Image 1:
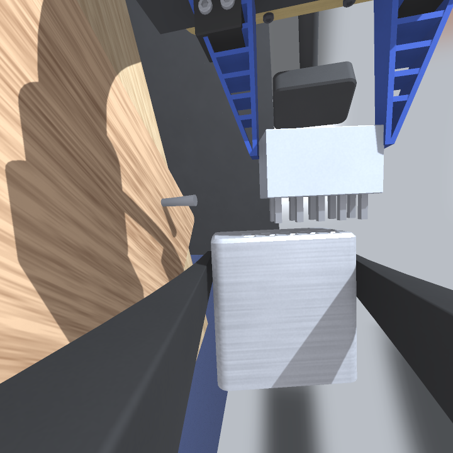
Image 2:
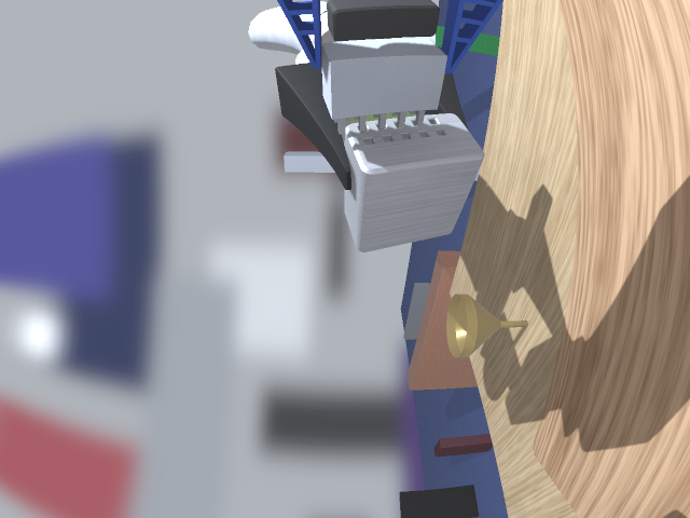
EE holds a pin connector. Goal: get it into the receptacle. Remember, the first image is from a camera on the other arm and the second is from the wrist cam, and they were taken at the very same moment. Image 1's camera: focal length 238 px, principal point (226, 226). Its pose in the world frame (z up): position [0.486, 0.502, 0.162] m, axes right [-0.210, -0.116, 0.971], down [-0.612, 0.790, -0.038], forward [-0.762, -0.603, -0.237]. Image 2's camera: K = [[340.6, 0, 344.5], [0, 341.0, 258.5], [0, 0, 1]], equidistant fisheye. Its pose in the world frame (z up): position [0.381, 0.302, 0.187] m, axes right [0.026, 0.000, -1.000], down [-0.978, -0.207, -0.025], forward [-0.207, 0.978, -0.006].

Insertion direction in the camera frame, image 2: [-0.01, 0.50, 0.86]
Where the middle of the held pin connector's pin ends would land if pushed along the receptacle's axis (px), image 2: (377, 130)
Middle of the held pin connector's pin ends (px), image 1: (316, 220)
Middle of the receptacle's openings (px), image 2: (403, 129)
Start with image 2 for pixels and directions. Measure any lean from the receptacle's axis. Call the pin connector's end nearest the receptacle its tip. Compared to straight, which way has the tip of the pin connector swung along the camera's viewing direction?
Toward the camera
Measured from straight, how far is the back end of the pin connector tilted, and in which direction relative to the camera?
2°, away from the camera
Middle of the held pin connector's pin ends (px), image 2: (378, 121)
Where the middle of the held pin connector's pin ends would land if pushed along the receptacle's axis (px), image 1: (316, 232)
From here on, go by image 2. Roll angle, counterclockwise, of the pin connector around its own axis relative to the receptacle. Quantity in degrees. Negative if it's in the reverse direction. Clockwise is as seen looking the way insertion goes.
-1
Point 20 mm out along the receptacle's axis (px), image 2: (409, 89)
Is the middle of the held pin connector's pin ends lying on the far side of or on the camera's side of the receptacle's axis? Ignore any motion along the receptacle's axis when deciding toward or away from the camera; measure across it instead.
Camera's side
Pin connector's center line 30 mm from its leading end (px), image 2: (383, 54)
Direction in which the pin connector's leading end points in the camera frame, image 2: [0.00, 0.53, 0.85]
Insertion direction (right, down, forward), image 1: [0.04, 1.00, 0.07]
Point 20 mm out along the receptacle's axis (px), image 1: (287, 182)
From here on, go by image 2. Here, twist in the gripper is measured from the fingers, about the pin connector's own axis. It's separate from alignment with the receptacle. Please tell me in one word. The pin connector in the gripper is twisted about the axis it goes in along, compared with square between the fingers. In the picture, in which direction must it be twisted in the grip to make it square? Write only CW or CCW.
CW
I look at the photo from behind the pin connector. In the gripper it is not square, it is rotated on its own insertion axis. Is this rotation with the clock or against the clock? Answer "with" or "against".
against
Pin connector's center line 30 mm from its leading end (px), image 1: (315, 141)
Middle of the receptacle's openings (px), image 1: (288, 233)
